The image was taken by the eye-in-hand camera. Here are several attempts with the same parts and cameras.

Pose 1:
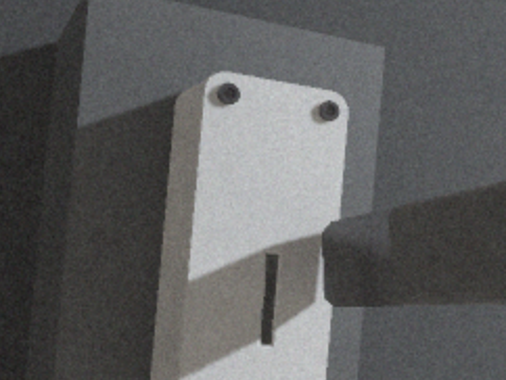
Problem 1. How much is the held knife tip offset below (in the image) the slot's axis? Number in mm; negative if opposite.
-11.2

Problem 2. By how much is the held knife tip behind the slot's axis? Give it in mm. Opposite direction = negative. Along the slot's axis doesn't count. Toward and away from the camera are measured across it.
12.0
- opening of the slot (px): [270, 299]

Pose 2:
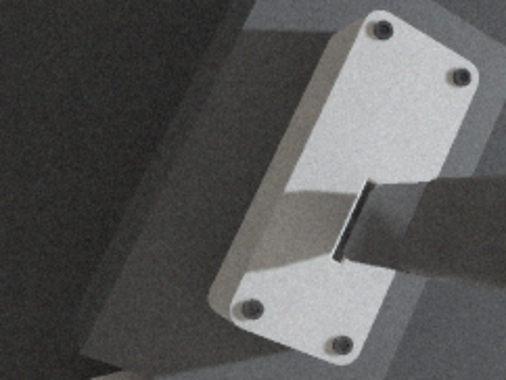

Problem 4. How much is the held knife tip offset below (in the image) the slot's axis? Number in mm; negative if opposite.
0.1

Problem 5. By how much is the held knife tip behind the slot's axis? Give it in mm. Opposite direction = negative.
0.3
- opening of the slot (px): [354, 221]

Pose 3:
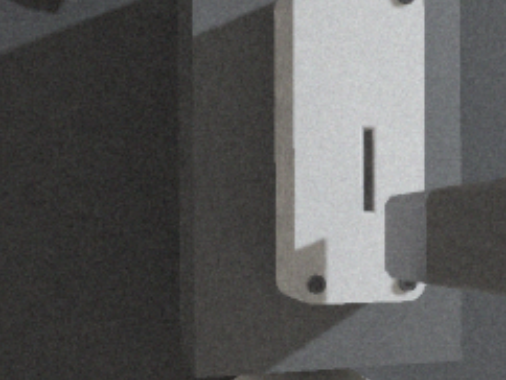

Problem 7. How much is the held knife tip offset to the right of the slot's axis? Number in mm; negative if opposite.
2.4

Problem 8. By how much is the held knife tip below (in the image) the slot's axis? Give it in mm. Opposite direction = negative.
19.0
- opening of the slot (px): [368, 170]

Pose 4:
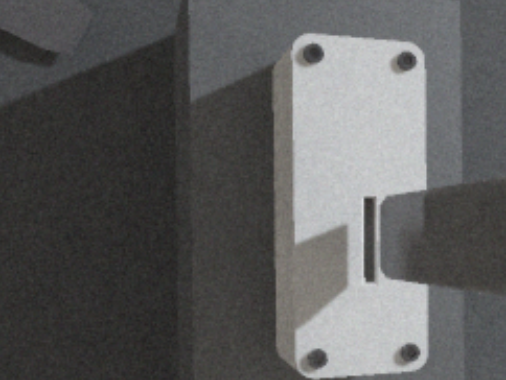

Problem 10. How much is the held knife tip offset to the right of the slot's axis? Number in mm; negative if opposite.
1.8

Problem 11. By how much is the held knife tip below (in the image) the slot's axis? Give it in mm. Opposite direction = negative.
-0.9
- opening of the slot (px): [369, 240]

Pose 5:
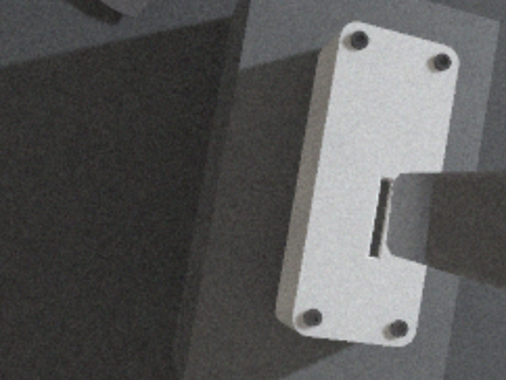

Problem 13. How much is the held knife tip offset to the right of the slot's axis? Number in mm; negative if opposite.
-2.8

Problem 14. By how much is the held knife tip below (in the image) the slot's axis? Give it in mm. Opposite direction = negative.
-0.9
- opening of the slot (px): [380, 218]

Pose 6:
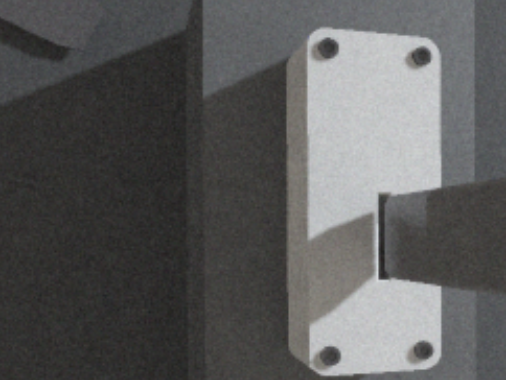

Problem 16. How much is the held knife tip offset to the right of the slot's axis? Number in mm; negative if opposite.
0.0

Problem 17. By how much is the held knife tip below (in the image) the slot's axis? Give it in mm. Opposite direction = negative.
0.0
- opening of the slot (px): [383, 237]

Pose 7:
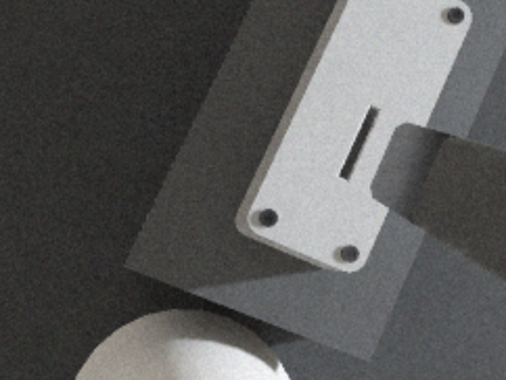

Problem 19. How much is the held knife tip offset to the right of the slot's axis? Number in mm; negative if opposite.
-0.6

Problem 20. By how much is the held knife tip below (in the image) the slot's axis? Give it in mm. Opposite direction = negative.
7.0
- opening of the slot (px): [359, 143]

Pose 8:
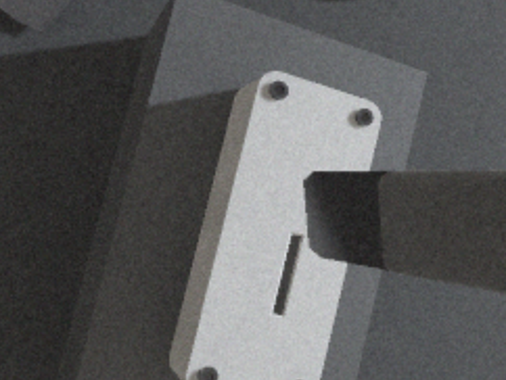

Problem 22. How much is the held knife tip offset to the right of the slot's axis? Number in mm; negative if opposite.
-1.2

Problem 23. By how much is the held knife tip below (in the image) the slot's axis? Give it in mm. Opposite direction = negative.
-17.7
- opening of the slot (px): [287, 274]
